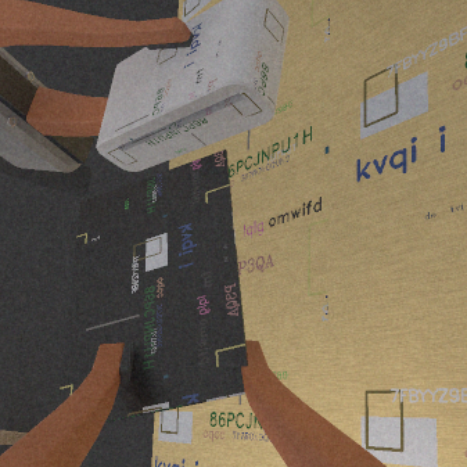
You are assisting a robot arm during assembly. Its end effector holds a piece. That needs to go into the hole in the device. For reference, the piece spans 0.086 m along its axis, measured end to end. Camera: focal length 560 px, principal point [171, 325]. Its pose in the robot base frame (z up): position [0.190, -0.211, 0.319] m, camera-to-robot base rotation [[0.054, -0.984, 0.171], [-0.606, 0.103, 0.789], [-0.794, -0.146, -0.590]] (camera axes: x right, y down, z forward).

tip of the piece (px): [150, 177]
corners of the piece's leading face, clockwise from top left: [84, 200], [221, 150], [222, 152], [85, 202]
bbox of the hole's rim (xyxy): [117, 93, 245, 151]
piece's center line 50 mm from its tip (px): [148, 297]
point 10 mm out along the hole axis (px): [169, 151]
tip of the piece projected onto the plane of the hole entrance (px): [160, 133]

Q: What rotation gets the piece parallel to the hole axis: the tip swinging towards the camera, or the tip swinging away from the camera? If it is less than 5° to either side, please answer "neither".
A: towards

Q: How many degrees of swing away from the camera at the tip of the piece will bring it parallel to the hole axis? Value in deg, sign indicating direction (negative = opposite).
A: -19

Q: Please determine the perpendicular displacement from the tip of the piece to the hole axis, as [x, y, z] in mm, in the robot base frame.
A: [-0.1, -7.9, -0.3]

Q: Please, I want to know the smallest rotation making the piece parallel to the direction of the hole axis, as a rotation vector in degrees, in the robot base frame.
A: [-3, -3, -21]

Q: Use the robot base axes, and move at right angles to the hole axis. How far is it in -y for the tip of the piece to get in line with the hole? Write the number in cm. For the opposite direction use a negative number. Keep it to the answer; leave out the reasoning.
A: 0.79

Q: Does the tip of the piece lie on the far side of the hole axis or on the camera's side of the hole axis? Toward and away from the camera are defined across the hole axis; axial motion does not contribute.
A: far side

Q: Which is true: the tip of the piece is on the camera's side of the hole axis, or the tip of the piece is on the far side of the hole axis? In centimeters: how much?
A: far side, 0.67 cm

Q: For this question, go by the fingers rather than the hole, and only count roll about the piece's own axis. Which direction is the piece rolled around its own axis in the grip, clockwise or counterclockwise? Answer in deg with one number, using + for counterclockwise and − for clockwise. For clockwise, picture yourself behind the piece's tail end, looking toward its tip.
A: 23

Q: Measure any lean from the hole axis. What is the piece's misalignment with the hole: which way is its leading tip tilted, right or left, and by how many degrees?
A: Left, 8 degrees

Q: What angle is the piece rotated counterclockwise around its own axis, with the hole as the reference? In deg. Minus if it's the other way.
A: -18

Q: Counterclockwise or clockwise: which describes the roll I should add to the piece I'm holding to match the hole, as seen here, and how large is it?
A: Counterclockwise, 18°.
